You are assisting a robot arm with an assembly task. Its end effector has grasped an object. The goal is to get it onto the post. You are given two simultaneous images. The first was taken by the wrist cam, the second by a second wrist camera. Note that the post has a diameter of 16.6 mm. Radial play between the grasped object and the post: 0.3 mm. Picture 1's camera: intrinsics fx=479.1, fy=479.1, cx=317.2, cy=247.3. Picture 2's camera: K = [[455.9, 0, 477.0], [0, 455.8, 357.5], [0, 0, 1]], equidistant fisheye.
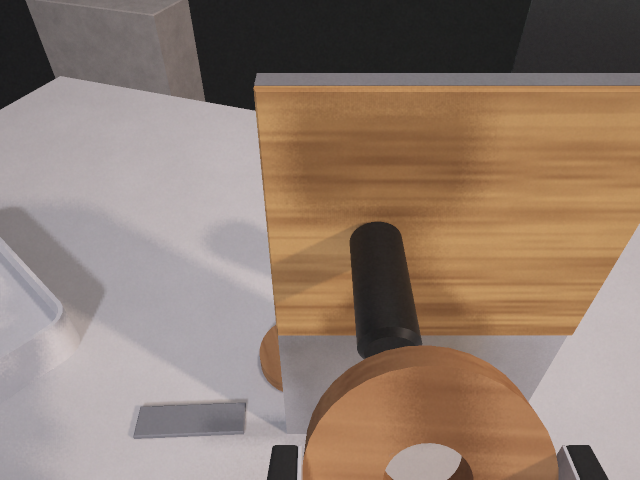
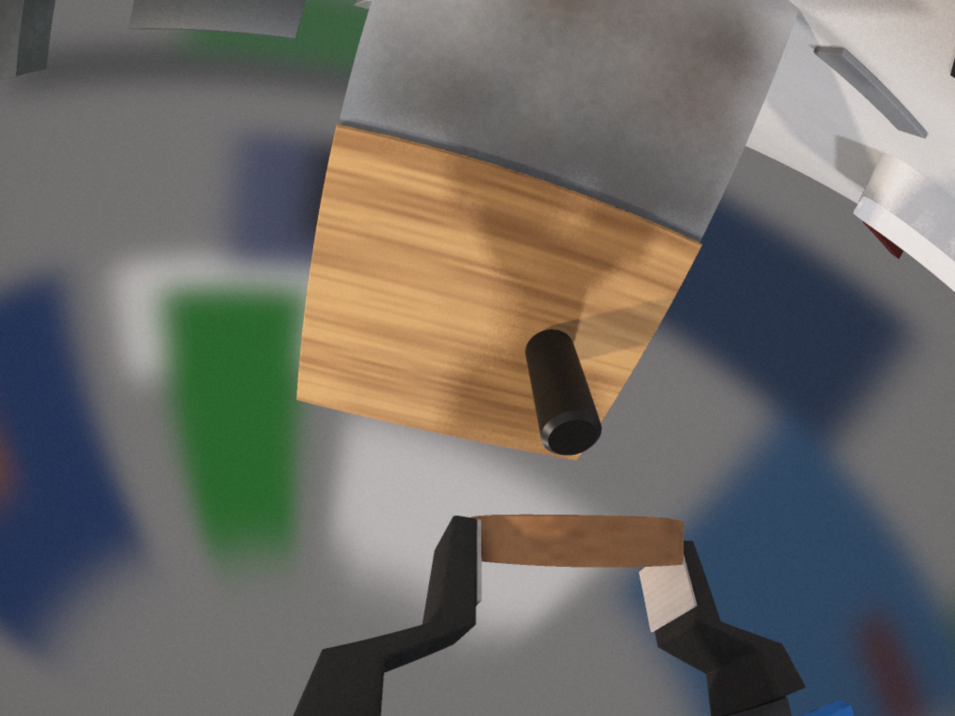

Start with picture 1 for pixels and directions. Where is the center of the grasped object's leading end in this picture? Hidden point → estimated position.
(420, 452)

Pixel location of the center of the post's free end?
(390, 352)

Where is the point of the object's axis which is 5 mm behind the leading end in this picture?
(424, 468)

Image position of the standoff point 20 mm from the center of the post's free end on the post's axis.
(400, 428)

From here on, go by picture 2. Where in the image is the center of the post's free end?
(572, 438)

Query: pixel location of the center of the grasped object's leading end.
(575, 524)

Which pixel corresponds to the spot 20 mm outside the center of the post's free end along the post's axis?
(587, 498)

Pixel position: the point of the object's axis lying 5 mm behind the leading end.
(574, 546)

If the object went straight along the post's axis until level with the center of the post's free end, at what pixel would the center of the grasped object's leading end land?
(558, 442)

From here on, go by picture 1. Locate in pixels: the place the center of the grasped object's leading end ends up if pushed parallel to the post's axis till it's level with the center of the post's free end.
(403, 346)

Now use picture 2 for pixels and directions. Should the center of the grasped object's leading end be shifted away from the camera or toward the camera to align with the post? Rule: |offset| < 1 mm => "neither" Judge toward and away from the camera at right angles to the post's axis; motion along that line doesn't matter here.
neither

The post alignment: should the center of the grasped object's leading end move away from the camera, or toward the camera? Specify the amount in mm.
0.2 mm toward

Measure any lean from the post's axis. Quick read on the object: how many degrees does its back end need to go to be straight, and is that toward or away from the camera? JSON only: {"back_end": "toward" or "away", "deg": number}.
{"back_end": "toward", "deg": 28}

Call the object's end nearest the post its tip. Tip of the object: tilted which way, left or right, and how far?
14° to the right

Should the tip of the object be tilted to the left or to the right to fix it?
The tip should be tilted to the left.

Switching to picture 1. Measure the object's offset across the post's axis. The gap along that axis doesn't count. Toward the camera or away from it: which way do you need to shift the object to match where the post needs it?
Away
